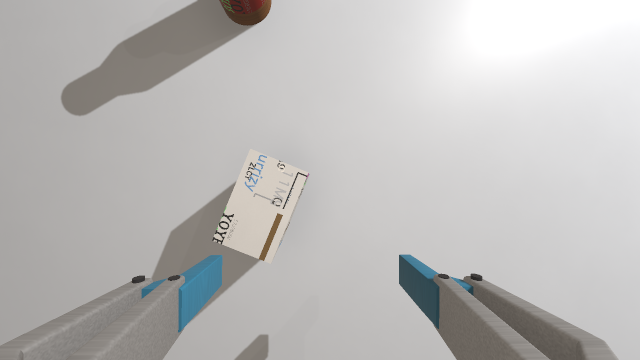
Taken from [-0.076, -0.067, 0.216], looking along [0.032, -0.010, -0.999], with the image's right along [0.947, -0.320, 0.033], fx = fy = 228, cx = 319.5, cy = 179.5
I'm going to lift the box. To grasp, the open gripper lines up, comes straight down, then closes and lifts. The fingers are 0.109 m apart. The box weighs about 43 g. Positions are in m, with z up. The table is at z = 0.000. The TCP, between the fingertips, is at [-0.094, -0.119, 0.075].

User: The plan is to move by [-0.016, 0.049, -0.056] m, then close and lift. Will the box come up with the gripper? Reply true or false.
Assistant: true

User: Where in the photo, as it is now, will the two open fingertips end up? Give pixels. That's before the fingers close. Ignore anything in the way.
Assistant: [211, 195] and [339, 196]

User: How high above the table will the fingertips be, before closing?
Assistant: 0.019 m

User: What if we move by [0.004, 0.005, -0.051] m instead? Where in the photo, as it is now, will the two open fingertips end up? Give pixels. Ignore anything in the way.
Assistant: [249, 238] and [378, 238]

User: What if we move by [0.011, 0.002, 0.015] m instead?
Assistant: [229, 271] and [426, 270]

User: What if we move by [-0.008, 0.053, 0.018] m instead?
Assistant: [161, 193] and [365, 194]

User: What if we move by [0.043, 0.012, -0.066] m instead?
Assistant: [292, 212] and [411, 213]
